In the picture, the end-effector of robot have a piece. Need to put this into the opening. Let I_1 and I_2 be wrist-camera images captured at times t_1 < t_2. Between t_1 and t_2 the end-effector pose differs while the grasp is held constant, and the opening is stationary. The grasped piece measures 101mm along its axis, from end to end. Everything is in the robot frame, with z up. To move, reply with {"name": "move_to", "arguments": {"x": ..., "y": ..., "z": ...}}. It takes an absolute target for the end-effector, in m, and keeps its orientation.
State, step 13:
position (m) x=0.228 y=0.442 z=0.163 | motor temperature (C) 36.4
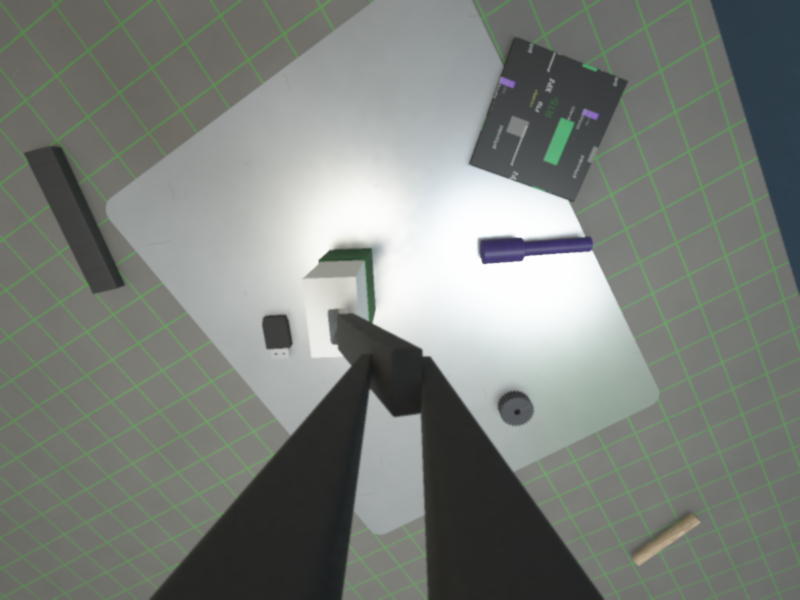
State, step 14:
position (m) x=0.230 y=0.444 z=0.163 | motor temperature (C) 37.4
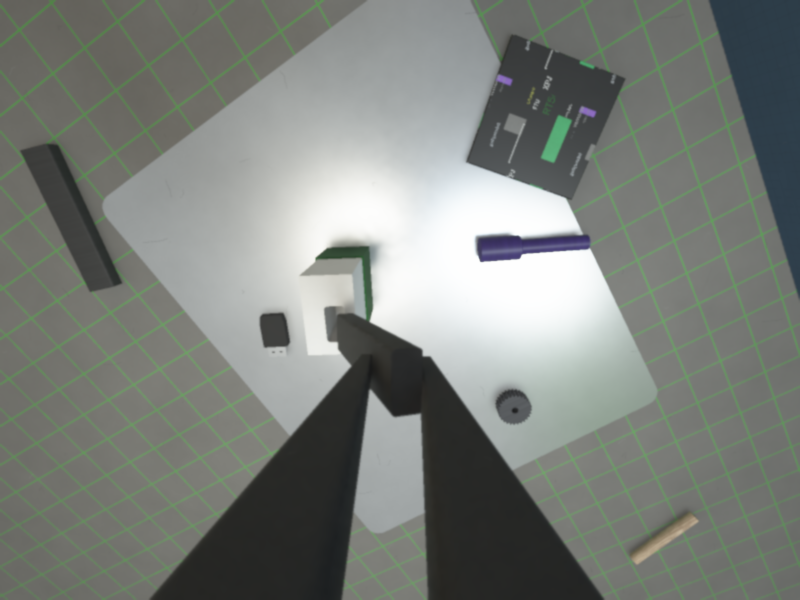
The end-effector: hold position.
{"name": "move_to", "arguments": {"x": 0.230, "y": 0.444, "z": 0.163}}
